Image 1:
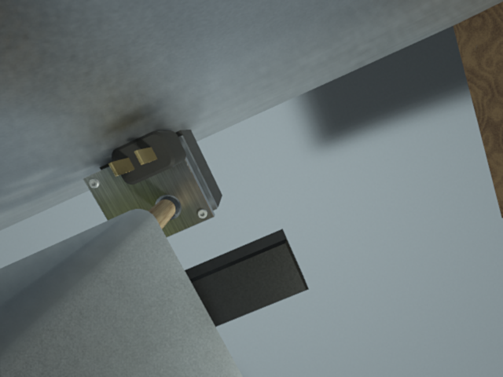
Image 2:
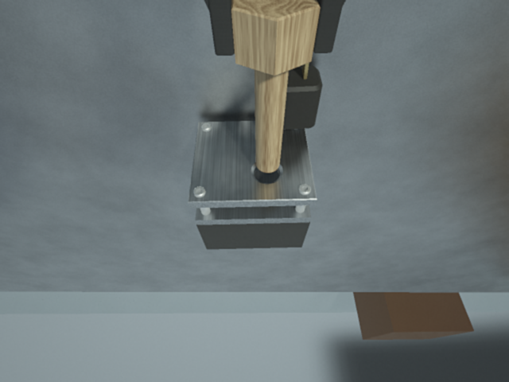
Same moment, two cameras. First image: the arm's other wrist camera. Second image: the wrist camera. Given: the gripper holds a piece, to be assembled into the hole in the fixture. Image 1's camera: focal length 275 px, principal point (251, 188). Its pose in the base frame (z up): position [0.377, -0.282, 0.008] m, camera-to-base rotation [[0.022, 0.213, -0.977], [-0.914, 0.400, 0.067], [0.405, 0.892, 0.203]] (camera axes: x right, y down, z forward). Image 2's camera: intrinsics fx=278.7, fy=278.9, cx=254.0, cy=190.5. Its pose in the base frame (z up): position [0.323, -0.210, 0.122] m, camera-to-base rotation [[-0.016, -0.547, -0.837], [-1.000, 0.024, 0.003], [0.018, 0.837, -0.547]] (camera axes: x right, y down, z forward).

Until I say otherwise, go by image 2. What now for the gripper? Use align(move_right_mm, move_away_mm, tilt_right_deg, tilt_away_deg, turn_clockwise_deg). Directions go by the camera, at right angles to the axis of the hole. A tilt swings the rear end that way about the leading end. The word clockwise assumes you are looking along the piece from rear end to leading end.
align(-0.2, -0.7, 0, 0, 0)
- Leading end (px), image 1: (165, 208)
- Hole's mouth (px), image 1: (168, 207)
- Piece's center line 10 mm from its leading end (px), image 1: (160, 213)
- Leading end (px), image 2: (267, 163)
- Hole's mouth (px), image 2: (267, 170)
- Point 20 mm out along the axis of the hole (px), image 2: (267, 144)
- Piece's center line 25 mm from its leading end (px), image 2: (269, 126)
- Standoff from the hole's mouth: 5.7 mm
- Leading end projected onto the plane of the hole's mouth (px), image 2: (267, 170)
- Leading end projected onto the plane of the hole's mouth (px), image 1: (168, 206)
